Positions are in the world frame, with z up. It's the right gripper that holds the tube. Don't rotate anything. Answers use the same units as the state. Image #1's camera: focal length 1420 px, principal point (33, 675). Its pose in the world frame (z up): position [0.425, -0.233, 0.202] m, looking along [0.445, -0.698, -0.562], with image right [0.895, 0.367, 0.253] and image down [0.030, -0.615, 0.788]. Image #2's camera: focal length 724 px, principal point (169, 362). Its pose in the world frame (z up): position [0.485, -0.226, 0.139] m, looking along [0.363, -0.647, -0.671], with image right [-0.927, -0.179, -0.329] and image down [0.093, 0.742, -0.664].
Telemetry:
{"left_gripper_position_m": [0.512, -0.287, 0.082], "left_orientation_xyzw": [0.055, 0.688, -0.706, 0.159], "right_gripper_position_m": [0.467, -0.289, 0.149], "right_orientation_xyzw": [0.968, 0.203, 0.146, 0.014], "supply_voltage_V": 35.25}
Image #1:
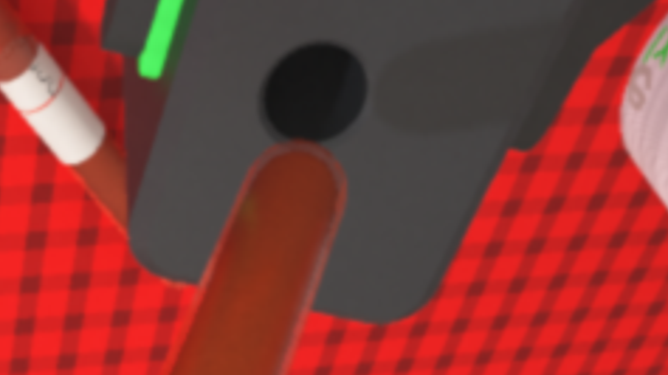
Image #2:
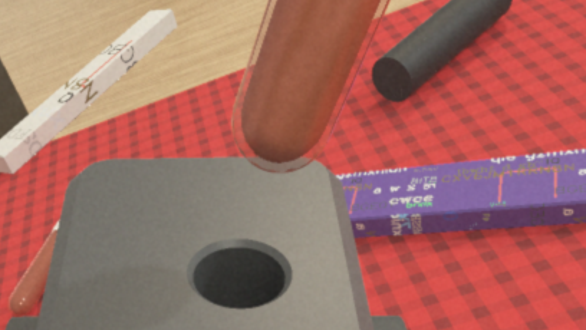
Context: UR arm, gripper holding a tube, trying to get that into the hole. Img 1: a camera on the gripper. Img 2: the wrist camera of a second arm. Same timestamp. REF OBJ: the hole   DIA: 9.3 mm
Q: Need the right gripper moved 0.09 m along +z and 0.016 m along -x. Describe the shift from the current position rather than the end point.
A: [-0.016, 0.000, 0.090]
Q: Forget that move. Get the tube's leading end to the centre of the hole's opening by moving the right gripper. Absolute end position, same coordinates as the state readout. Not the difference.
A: [0.472, -0.287, 0.138]
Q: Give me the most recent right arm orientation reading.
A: [0.968, 0.203, 0.146, 0.014]
